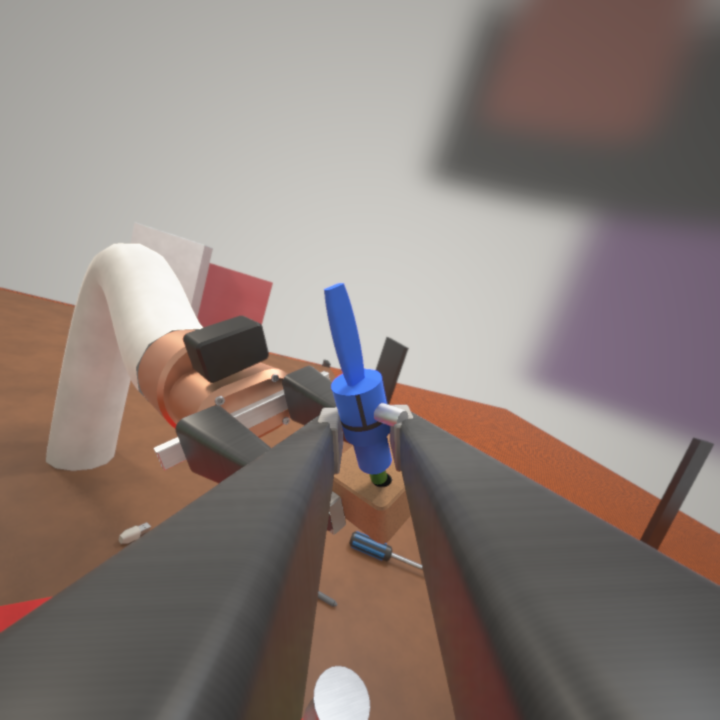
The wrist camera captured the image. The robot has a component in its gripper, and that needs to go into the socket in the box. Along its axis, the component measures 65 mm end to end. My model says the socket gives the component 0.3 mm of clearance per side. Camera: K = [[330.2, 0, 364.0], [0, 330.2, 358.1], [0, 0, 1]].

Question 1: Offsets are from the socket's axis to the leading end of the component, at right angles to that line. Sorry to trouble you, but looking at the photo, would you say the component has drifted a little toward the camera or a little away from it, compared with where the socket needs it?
toward

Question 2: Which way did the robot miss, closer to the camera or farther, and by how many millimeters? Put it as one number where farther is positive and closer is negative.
-1 mm

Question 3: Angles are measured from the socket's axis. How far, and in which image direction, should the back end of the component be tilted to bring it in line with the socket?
9° to the right

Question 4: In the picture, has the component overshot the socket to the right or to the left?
It has overshot to the left.
